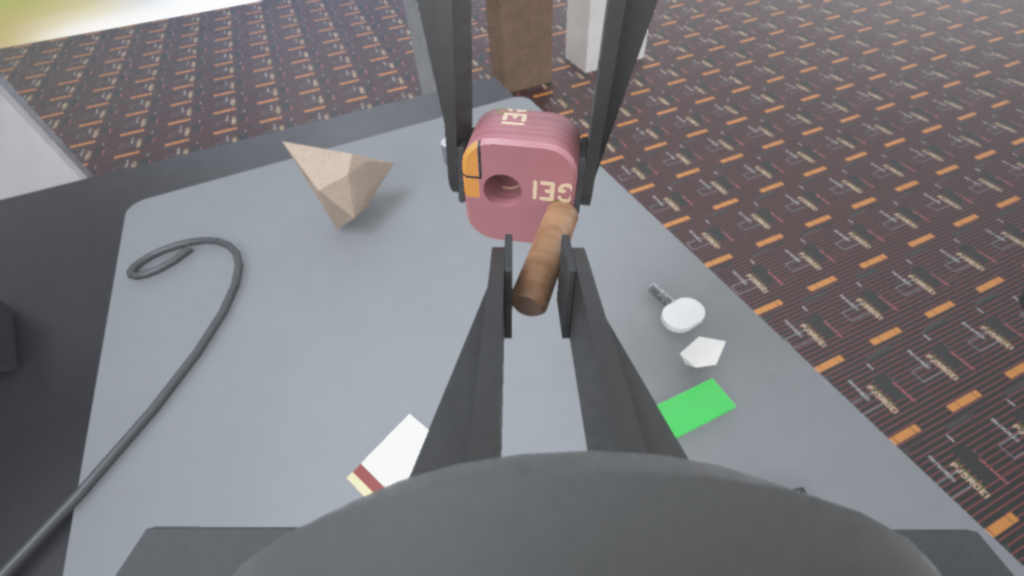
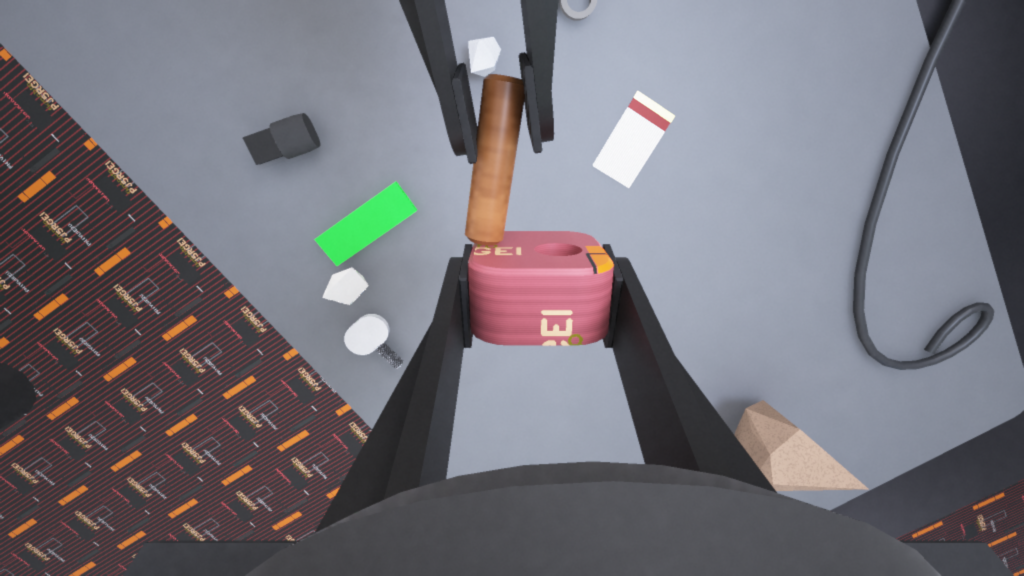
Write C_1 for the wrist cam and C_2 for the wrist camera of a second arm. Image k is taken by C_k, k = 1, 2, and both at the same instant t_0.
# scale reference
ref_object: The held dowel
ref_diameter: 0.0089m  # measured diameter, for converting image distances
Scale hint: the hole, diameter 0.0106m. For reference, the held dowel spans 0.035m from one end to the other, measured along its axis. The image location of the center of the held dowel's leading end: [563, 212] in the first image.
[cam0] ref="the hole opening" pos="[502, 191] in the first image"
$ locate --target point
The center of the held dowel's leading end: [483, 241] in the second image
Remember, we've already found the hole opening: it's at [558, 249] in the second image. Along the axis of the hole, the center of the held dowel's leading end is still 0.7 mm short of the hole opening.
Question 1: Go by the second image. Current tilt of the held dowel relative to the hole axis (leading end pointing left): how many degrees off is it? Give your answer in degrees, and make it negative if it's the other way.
8.9
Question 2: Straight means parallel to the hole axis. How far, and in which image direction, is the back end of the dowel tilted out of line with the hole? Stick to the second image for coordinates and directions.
8.9° to the right
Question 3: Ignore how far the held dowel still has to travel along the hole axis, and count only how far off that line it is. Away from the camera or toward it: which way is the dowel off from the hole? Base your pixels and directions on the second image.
away
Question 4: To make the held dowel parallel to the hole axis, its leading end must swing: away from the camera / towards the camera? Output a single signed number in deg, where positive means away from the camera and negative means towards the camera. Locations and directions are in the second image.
-0.3
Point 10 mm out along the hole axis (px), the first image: [495, 214]
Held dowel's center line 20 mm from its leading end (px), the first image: [543, 262]
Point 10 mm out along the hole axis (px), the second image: [559, 203]
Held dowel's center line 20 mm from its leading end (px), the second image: [495, 151]
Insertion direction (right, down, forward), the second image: [0.00, 0.94, 0.35]
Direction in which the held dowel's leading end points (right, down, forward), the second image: [-0.15, 0.92, 0.35]
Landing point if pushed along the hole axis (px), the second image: [483, 243]
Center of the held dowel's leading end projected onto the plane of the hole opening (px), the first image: [563, 211]
